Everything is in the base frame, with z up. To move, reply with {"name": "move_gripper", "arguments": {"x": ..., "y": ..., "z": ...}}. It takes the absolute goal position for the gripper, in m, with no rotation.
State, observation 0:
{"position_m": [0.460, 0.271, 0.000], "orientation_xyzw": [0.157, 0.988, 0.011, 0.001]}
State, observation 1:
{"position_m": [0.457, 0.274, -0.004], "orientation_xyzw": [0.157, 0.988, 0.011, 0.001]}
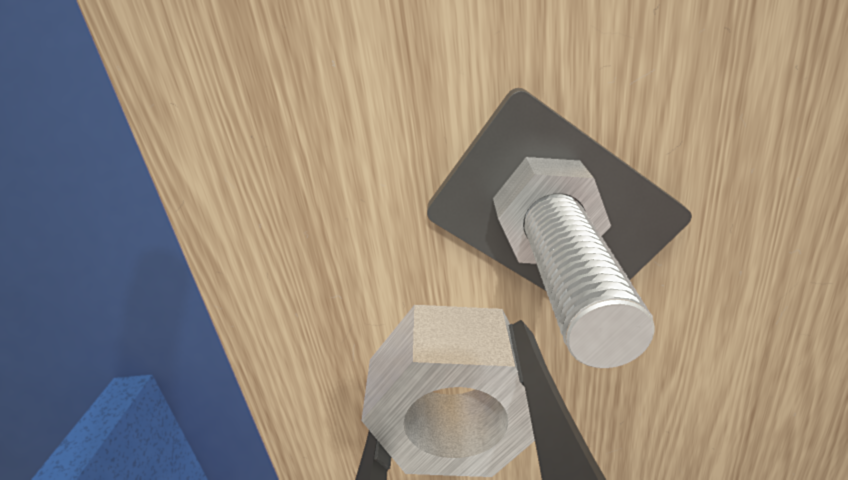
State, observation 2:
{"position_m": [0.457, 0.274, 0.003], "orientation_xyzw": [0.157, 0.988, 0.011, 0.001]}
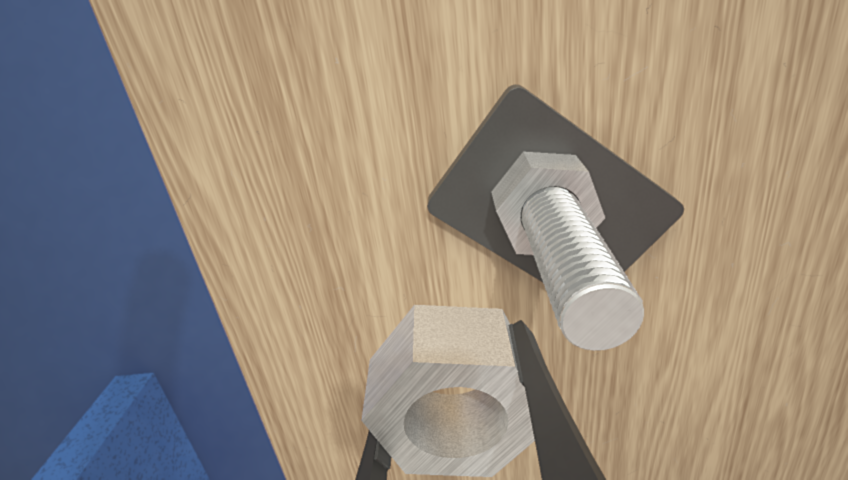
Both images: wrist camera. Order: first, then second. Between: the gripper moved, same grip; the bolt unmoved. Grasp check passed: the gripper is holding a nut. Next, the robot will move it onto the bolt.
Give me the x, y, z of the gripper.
[0.457, 0.274, 0.003]
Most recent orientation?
[0.157, 0.988, 0.011, 0.001]
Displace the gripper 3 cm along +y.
{"name": "move_gripper", "arguments": {"x": 0.457, "y": 0.304, "z": 0.003}}
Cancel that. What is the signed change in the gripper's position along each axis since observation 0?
[-0.003, 0.003, 0.003]
